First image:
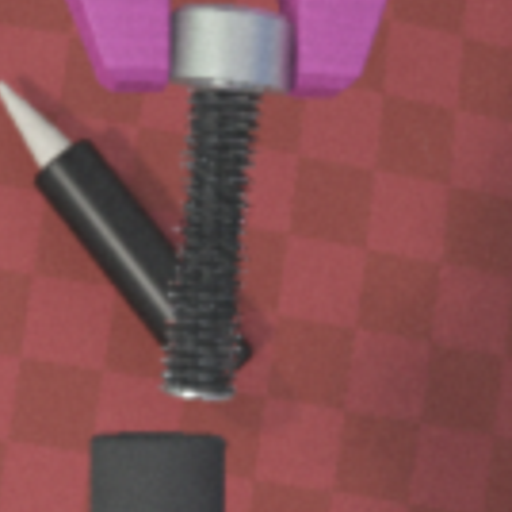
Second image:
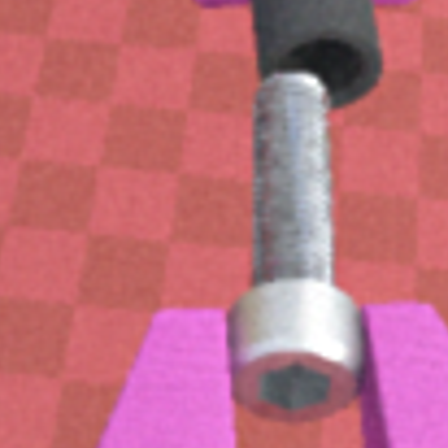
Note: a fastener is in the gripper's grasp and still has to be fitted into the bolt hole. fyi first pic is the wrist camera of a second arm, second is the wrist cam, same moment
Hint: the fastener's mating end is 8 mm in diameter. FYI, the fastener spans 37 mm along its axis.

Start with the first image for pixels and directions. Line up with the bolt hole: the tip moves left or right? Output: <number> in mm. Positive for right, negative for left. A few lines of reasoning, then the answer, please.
Tip at (196, 394), bolt hole at (158, 435)
Gap along the axis ≈ 4.2 mm
Pushed straight in, it lands at (196, 436)
Its miss has a component of 38.4 px right
Scale that way ≈ 10.08 px/mm
Offset = 38.4 / 10.08 = 3.8 mm
=> -3.8

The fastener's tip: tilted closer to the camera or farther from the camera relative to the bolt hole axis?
farther

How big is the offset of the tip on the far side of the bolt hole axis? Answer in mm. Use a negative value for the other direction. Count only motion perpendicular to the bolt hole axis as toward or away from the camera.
0.0
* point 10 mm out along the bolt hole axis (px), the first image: (158, 334)
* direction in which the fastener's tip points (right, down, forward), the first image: [-0.08, 0.98, 0.18]
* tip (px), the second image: (290, 99)
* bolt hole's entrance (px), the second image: (321, 72)
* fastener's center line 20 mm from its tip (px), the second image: (292, 241)
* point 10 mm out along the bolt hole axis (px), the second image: (331, 144)
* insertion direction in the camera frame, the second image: [-0.01, -0.78, 0.62]
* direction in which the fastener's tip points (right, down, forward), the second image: [0.08, -0.72, 0.69]
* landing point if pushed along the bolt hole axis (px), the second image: (286, 70)
